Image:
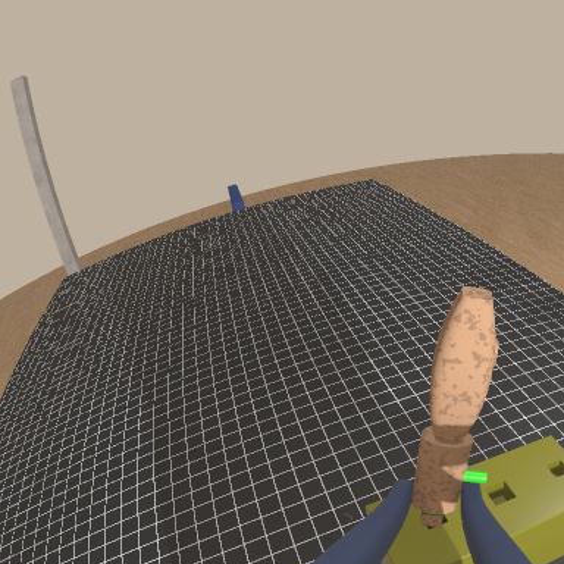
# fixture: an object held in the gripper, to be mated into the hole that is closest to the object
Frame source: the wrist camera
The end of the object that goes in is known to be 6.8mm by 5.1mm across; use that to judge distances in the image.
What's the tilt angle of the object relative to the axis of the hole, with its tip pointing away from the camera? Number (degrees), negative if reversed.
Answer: -4
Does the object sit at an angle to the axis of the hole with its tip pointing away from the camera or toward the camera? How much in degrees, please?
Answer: Toward, 4°
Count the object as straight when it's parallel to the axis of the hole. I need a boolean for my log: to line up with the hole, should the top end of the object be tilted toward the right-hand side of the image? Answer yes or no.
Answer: no
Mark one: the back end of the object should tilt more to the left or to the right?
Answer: left
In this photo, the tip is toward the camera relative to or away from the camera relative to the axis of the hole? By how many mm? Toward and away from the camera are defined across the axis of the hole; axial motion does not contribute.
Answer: Toward, 3 mm
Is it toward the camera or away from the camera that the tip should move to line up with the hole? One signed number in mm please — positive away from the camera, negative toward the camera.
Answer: 3
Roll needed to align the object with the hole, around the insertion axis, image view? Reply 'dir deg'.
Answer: ccw 27
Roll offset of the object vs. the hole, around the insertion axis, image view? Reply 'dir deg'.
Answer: cw 27
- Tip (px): [430, 520]
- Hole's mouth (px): [435, 519]
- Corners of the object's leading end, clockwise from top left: [421, 513], [440, 516], [440, 527], [420, 525]
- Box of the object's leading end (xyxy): [420, 513, 440, 527]
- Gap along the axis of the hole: 4 mm
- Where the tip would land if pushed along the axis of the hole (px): [431, 526]
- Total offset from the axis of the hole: 3 mm
